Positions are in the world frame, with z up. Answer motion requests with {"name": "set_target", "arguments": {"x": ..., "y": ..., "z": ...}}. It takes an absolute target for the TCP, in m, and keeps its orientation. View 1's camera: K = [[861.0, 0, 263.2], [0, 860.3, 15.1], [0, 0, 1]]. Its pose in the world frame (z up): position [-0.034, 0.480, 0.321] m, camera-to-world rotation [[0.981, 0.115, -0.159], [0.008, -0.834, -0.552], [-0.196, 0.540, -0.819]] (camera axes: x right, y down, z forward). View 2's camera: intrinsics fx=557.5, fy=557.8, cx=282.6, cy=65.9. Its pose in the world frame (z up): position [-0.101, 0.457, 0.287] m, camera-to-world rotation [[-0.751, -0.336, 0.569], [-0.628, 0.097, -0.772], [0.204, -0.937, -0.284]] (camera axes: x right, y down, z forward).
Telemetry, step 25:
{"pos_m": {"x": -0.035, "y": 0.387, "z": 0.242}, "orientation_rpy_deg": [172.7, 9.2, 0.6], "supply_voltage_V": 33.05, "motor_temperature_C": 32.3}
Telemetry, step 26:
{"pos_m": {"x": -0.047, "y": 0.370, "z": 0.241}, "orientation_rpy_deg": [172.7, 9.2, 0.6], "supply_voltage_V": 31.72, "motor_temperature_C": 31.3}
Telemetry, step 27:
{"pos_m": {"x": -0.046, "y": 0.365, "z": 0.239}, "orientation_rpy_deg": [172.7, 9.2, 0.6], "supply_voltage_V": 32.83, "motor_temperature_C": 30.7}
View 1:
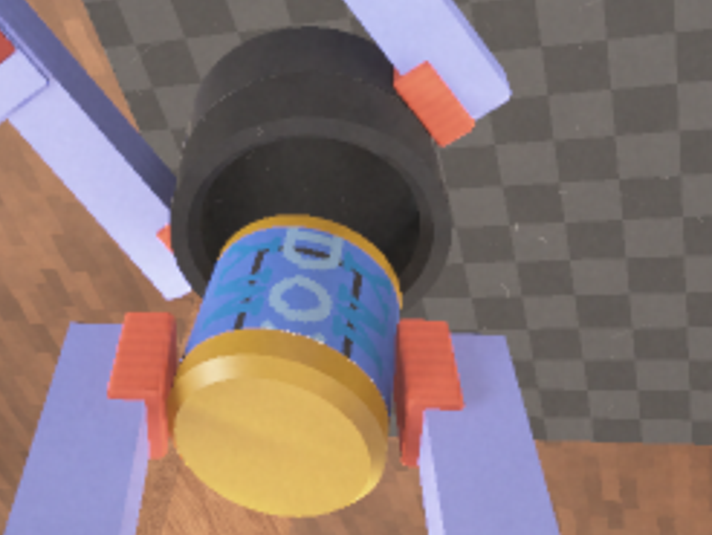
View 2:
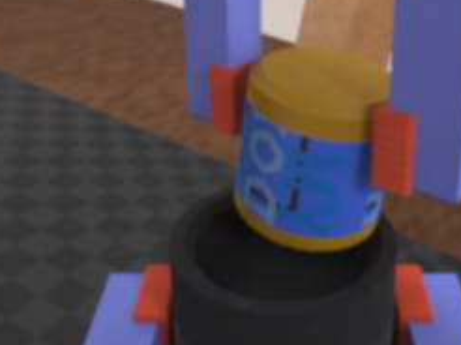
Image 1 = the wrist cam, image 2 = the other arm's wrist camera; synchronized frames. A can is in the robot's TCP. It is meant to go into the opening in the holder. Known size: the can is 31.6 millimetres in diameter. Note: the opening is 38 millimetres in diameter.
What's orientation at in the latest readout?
[172.7, 9.2, 0.6]
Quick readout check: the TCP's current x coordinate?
-0.046
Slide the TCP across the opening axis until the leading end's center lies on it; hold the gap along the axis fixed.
{"name": "set_target", "arguments": {"x": -0.046, "y": 0.373, "z": 0.238}}
